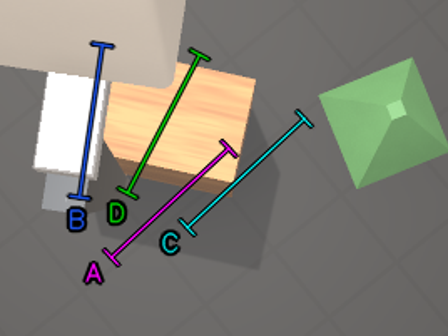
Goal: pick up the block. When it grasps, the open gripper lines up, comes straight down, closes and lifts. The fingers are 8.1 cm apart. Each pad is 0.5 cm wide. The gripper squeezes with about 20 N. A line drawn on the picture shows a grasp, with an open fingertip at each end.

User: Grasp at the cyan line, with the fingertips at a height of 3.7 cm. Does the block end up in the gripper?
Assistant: No
